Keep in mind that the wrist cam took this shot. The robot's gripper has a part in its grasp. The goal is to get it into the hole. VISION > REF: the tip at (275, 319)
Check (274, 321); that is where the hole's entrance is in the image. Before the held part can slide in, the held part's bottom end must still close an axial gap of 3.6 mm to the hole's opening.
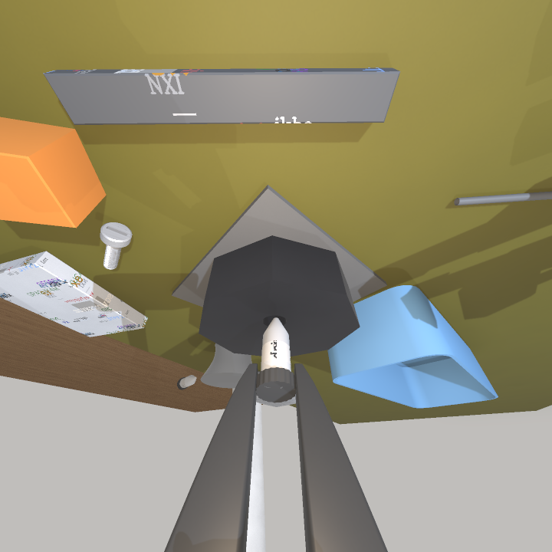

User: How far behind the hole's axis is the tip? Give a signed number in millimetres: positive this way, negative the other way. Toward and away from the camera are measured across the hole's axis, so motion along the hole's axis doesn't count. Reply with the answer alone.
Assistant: -9.0
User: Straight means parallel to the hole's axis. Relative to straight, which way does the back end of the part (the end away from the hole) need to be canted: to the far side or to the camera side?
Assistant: Far side
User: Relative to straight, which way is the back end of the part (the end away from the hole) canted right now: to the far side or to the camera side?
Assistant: Camera side
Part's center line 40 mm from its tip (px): (275, 378)
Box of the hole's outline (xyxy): [262, 315, 286, 327]
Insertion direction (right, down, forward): [-0.01, -0.77, 0.64]
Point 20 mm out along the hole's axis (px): (274, 350)
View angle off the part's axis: 45.6 degrees
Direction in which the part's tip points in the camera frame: [0.00, -0.56, 0.83]
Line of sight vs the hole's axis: 62.1 degrees
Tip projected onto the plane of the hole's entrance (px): (275, 314)
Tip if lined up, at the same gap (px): (274, 326)
